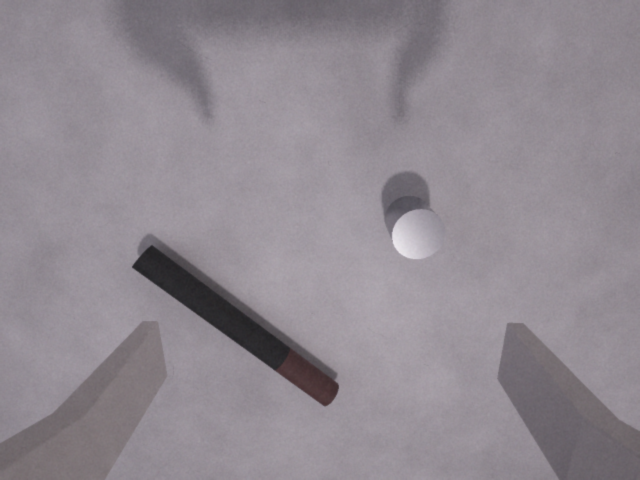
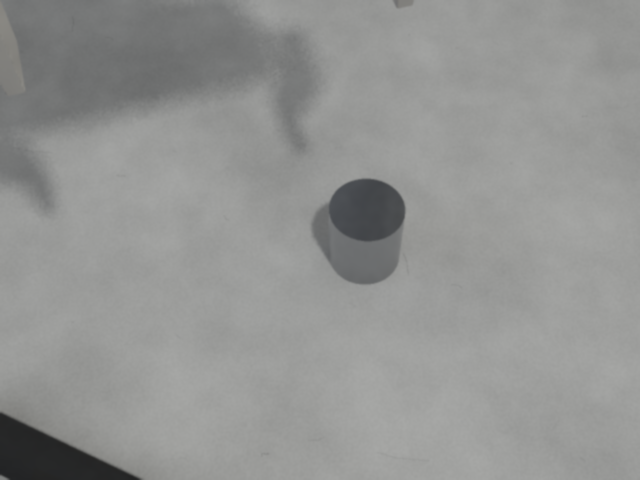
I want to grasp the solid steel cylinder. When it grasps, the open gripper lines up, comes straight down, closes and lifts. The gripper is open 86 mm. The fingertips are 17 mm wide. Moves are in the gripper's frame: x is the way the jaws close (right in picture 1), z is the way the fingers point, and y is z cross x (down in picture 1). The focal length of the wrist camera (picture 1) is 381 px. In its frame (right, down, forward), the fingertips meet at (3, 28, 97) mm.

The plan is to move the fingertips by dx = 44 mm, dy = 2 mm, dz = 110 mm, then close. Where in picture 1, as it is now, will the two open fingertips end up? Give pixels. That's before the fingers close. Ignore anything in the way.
(332, 226) and (498, 226)

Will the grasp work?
Yes.

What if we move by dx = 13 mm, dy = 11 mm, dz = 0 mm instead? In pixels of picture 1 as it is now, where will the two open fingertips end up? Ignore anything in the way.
(217, 385) and (546, 388)

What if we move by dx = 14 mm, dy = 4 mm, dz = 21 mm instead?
(236, 320) and (514, 321)

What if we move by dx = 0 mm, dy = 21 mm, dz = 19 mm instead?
(196, 368) and (466, 370)

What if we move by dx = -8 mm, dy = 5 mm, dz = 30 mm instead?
(178, 308) and (436, 309)

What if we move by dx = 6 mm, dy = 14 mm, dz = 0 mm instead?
(193, 394) and (517, 397)

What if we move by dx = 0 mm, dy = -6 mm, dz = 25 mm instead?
(193, 285) and (469, 286)

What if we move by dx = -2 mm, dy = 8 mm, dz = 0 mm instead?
(160, 374) and (489, 377)
